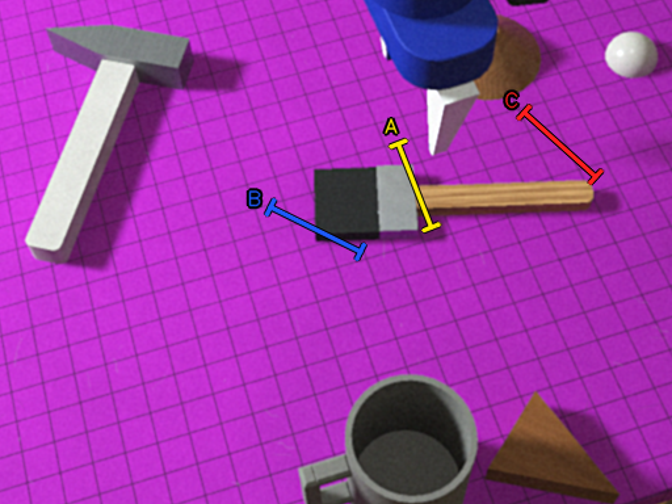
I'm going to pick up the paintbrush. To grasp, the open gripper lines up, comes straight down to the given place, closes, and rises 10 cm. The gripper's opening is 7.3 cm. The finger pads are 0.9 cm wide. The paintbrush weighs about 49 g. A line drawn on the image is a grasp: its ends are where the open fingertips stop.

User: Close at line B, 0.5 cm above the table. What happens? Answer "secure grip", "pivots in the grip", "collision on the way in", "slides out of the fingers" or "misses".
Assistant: slides out of the fingers
